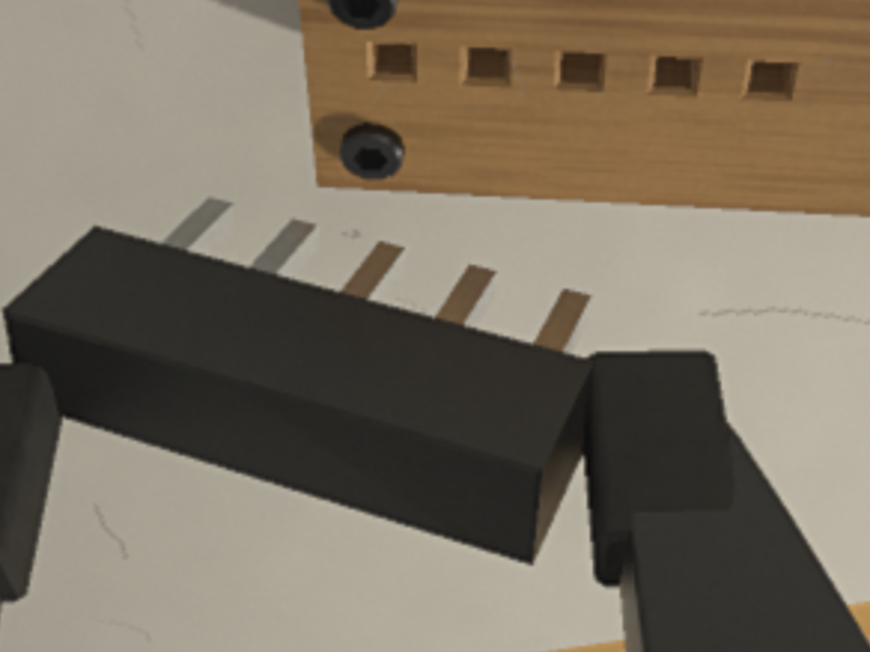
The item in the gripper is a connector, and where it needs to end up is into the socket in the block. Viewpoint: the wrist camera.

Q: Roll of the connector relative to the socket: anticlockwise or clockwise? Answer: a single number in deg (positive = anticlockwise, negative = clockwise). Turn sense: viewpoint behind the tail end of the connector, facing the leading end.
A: 0
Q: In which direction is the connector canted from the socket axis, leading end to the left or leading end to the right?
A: Right
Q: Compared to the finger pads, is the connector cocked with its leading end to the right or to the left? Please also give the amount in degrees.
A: Right, 22°
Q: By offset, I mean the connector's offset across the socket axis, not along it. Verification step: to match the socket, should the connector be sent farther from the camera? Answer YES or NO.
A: NO
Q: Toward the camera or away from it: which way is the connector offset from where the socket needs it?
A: Away
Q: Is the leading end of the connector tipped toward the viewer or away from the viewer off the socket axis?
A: Away
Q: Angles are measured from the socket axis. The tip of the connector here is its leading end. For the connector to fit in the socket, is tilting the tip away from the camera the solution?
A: No
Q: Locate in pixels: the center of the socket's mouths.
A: [579, 71]
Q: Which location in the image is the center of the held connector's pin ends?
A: [392, 255]
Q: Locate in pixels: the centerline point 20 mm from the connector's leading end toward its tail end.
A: [281, 404]
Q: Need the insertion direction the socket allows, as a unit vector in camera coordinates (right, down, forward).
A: [0.07, -0.70, 0.71]
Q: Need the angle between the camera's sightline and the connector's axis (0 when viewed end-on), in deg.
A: 41°
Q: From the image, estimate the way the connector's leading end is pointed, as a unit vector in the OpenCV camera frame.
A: [0.35, -0.50, 0.79]
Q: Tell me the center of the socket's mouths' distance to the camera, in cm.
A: 11.8 cm
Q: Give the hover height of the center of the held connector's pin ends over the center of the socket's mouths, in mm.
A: 13.6 mm
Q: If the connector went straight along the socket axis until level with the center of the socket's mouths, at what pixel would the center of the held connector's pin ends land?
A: [409, 146]
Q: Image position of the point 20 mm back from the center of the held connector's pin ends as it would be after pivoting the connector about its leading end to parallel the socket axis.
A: [361, 455]
